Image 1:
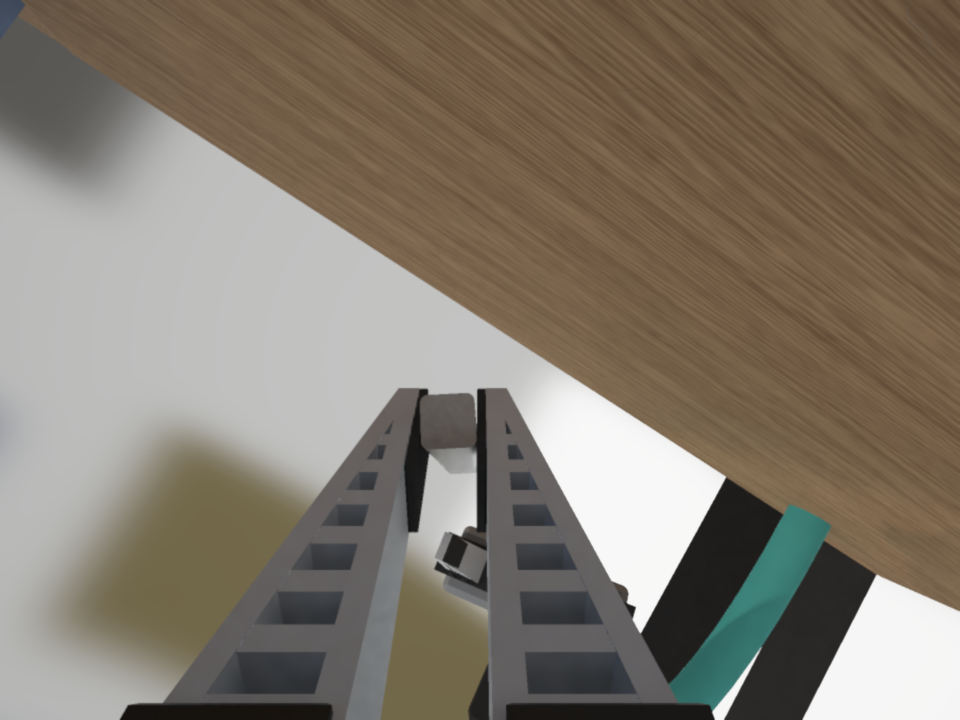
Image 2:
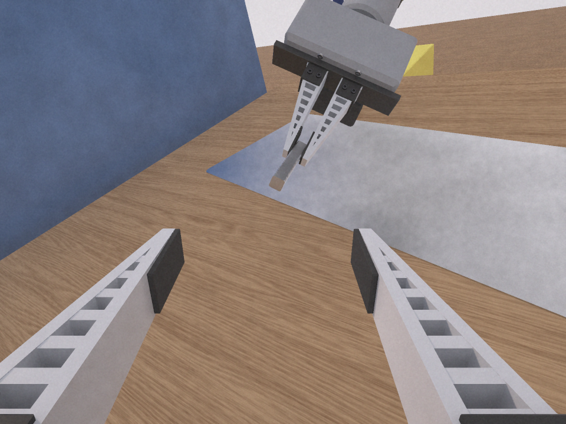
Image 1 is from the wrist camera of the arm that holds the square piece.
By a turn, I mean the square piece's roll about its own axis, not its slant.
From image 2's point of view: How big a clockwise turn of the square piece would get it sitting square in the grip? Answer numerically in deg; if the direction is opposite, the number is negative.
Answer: -3
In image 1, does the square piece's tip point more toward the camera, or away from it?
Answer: away
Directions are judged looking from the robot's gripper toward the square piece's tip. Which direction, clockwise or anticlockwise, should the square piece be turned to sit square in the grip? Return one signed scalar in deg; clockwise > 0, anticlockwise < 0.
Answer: 3
